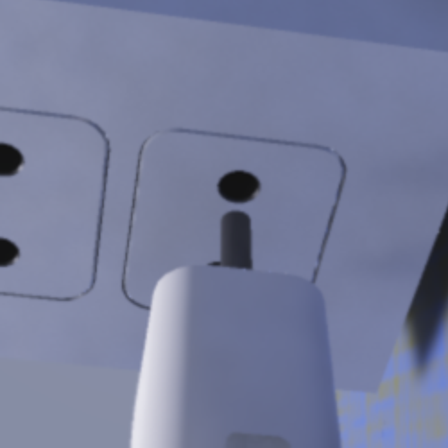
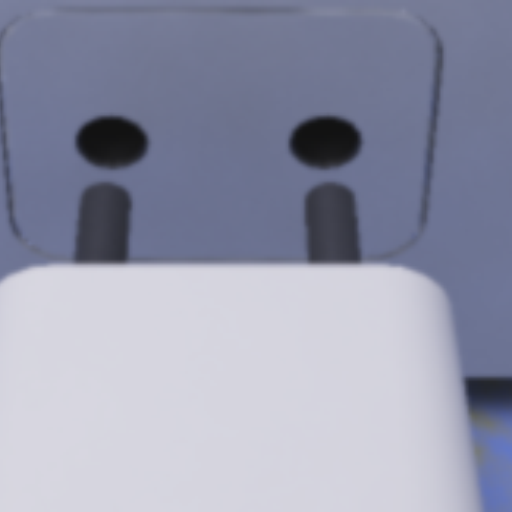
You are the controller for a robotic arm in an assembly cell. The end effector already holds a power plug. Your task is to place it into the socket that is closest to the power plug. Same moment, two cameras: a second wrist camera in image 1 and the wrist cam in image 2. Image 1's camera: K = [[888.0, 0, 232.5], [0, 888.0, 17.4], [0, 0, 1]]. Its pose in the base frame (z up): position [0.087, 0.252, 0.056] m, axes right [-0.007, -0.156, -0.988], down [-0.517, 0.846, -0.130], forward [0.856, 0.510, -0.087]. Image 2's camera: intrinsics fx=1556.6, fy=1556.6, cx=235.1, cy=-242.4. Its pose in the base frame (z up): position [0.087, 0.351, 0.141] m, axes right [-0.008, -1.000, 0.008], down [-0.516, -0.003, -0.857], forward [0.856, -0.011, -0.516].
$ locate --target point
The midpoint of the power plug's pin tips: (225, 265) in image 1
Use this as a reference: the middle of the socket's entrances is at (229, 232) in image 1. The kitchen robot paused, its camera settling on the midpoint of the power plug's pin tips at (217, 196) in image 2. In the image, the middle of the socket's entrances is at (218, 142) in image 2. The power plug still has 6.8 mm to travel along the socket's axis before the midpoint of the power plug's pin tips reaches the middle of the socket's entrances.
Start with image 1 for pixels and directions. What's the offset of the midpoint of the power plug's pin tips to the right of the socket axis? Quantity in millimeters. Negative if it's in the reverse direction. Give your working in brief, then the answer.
Tip at (225, 265), socket at (229, 232)
Gap along the axis ≈ 6.8 mm
Pushed straight in, it lands at (225, 232)
Its miss has a component of 3.4 px to the left
Scale that way ≈ 6.43 px/mm
Offset = 3.4 / 6.43 = 0.5 mm
=> -0.5
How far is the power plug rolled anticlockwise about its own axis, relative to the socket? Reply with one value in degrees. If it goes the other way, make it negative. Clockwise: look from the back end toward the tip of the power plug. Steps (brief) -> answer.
Across its tip, its midline runs from (211, 264) to (239, 267)
Matched to the socket, that would run from (211, 264) to (239, 267)
So it's rolled about 0°
=> 0
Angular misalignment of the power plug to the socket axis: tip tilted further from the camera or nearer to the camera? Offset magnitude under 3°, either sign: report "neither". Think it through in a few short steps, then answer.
If it were straight, the power plug would be seen about 47° from end-on
It's seen about 47° from end-on
Its back end leans 47 - 47 = 0°
=> neither
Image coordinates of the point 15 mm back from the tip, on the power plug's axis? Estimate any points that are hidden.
(225, 350)
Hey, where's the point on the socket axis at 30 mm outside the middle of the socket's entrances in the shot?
(230, 404)
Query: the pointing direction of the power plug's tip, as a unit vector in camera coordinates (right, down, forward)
[0.00, -0.52, 0.86]
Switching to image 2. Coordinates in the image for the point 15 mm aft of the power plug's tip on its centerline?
(217, 343)
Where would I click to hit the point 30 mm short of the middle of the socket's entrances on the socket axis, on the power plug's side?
(218, 444)
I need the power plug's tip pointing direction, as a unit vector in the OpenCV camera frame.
[-0.01, -0.51, 0.86]
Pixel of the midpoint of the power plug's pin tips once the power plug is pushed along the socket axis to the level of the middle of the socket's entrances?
(218, 138)
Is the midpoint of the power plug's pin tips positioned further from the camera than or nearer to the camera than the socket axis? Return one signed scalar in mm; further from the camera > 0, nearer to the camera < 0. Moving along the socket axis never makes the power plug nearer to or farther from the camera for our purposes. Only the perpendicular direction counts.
-0.5
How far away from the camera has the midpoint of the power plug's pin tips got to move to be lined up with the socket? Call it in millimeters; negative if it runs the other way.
0.5
